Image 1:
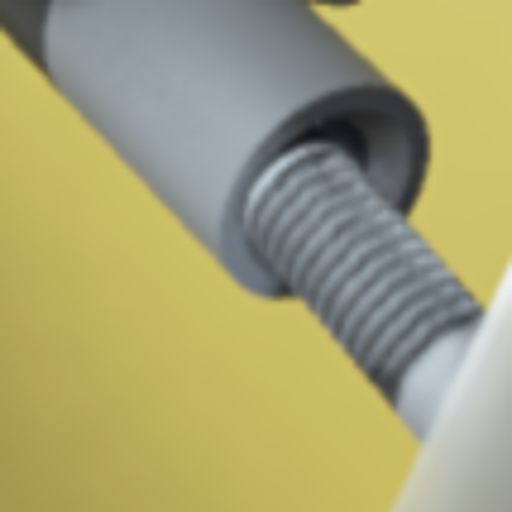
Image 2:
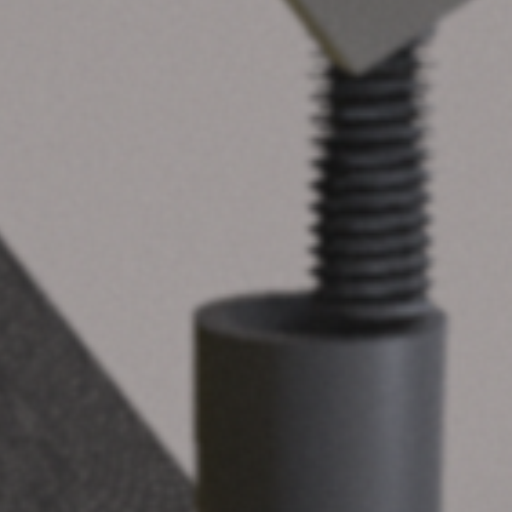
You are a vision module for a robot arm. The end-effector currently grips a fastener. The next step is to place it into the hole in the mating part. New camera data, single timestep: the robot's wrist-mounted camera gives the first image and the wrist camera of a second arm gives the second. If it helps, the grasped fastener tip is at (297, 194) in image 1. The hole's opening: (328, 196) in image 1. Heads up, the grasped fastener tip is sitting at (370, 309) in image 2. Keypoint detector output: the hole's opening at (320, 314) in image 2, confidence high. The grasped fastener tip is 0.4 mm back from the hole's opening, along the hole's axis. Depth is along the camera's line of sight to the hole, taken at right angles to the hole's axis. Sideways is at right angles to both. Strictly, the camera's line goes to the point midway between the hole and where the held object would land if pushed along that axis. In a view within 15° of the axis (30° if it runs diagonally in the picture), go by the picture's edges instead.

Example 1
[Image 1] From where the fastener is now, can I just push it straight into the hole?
No. Tilt the fastener's back end 4 degrees right and 3 degrees closer to the camera, pivoting on its tip. Move the fastener 1 mm right and 3 mm farther from the camera. Then guide it straight in.

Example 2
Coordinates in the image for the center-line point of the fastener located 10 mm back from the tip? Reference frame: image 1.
(392, 304)

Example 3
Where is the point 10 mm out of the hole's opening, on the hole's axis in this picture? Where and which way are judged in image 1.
(426, 293)

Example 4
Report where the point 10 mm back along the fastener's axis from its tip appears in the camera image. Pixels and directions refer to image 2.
(371, 140)

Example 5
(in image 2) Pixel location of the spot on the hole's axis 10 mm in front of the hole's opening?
(321, 147)

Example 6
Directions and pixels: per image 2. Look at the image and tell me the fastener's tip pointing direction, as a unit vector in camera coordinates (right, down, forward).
[0.00, 0.96, 0.27]

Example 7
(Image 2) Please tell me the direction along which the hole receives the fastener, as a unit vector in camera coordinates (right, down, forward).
[-0.01, 0.94, 0.35]

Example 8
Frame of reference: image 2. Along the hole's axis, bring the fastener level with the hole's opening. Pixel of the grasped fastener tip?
(370, 316)

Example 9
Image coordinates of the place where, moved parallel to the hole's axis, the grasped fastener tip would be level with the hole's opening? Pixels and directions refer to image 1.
(293, 189)

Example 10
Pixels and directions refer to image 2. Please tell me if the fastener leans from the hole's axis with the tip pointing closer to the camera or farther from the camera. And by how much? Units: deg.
5 degrees closer
